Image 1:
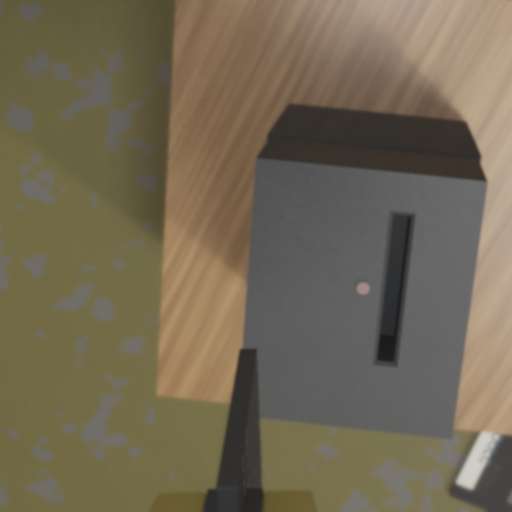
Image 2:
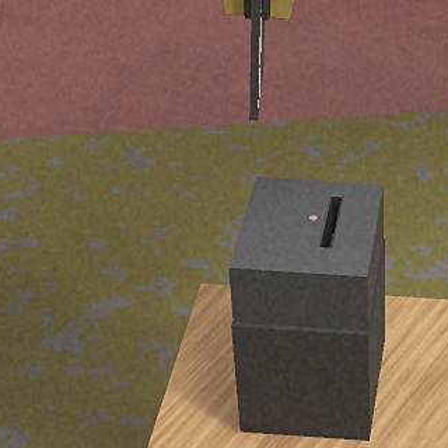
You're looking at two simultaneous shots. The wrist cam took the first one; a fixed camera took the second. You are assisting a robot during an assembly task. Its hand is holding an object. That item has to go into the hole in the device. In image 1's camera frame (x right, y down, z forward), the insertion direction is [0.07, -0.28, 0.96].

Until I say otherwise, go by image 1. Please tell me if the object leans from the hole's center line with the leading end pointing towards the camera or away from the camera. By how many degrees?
1° towards
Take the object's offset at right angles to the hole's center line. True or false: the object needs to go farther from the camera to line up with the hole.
False
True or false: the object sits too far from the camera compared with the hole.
True
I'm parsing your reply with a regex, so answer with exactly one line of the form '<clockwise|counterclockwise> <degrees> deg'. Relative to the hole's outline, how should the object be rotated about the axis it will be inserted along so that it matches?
clockwise 6 deg
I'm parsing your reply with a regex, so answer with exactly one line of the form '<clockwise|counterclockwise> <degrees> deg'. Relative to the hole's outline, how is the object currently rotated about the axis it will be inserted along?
counterclockwise 6 deg
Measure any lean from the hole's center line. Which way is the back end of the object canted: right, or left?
It's canted right.
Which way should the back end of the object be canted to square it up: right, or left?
It should be canted left.
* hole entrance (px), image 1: (393, 290)
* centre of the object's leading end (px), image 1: (252, 437)
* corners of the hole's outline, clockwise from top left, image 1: (393, 214), (411, 216), (394, 363), (376, 361)
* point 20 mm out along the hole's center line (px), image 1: (393, 335)
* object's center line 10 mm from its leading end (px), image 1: (247, 479)
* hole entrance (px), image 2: (331, 220)
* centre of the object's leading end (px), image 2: (256, 94)
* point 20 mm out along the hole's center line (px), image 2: (329, 155)
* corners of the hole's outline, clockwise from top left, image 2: (331, 194), (341, 195), (330, 246), (319, 245)
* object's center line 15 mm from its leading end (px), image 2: (257, 39)
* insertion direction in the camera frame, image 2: [-0.03, 0.75, 0.67]
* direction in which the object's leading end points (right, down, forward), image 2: [-0.10, 0.72, 0.68]
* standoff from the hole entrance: 41 mm
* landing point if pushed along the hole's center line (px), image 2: (265, 231)
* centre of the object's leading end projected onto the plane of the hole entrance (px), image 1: (285, 323)
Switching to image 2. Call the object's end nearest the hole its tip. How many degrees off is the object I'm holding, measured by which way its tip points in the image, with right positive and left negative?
-4°
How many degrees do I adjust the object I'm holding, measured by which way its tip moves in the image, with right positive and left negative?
4°
